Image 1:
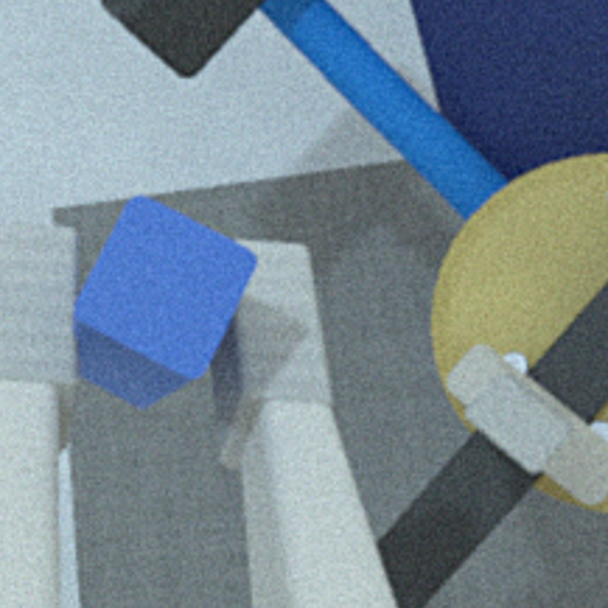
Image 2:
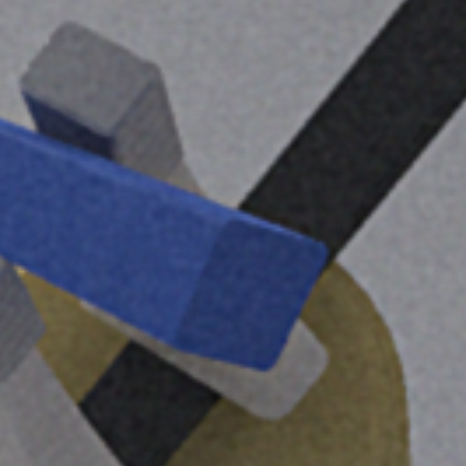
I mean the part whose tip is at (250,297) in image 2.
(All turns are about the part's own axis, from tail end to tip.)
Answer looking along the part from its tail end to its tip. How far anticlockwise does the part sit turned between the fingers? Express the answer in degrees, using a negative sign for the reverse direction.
-24

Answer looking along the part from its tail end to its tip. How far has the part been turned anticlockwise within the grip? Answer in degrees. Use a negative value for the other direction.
-24
